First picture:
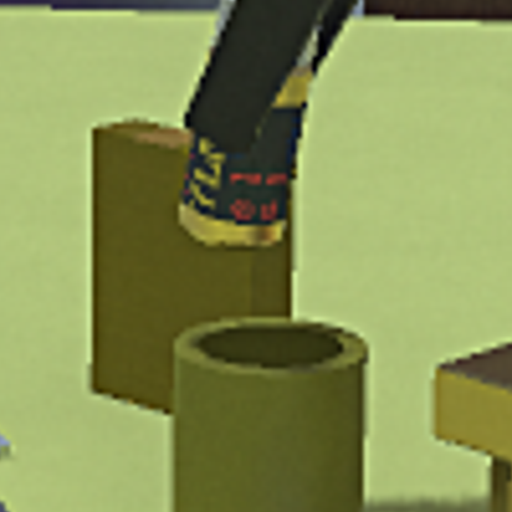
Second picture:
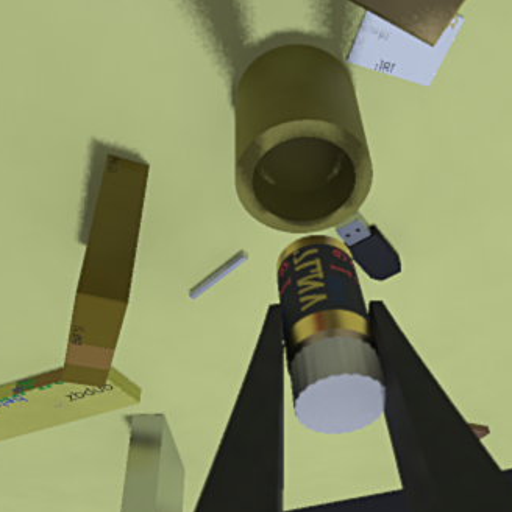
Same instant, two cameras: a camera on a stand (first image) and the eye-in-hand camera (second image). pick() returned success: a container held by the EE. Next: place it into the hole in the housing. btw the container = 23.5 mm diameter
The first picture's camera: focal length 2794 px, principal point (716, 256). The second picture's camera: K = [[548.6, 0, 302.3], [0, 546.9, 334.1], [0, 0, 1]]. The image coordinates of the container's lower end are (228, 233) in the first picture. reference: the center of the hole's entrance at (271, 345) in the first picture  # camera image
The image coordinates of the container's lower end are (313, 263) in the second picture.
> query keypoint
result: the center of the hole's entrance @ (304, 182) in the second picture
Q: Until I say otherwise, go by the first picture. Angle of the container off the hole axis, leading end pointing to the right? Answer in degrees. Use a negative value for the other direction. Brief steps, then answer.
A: Leading end at (228, 233)
10 mm back along its center line: (236, 192)
If it were straight, that would be at (229, 190)
The difference has a component of 6.8 px to the right
At about 4.48 px/mm, that's 6.8 / 4.48 = 1.5 mm
Its back end leans asin(1.5 / 10) = 9° that way, so its leading end points to the left
Final answer: -9
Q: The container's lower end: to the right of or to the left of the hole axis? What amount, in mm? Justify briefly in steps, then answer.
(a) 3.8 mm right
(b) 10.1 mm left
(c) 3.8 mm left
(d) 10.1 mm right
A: Leading end at (228, 233), hole at (271, 345)
Gap along the axis ≈ 26.0 mm
Pushed straight in, it lands at (226, 342)
Its miss has a component of 44.6 px to the left
Scale that way ≈ 4.41 px/mm
Offset = 44.6 / 4.41 = 10.1 mm
Final answer: b
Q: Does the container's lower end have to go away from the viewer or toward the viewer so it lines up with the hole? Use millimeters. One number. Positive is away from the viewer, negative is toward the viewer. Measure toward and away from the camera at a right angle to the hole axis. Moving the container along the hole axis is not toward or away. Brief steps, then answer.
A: The first picture: leading end at (228, 233), hole at (271, 345)
The second picture: leading end at (313, 263), hole at (304, 182)
Let g be the gap along the axis, d the offset away from the first picture's camera, and s the offset to the right in the first picture
s ≈ -10.1 mm
In the first picture it looks 25.4 mm out along the axis: 0.95 g + 0.3 d = 25.4
In the second picture it looks 0.2 mm across the axis (right is positive): -0.98 d - 0.21 s = 0.2
Solving: g = 26.1 mm, d = 2.0 mm
Final answer: -2.0
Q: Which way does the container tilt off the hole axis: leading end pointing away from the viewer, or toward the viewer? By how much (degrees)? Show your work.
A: If it were straight, the container would be seen about 75° from end-on
It's seen about 70° from end-on
Its back end leans 75 - 70 = 5° toward the viewer, so its leading end points away from the viewer
Final answer: Away, 5 degrees
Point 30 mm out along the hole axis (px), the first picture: (274, 219)
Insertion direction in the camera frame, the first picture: [-0.07, 0.96, 0.26]
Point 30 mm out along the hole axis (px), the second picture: (311, 249)
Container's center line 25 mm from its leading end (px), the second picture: (324, 317)
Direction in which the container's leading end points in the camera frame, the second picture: [-0.10, -0.69, 0.72]
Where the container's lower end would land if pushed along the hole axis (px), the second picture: (307, 207)
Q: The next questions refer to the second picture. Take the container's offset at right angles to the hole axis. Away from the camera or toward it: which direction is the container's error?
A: Away from the camera.
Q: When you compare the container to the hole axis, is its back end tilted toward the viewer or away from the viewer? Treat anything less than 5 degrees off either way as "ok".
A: Toward
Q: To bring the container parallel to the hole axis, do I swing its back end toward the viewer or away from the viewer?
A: Away
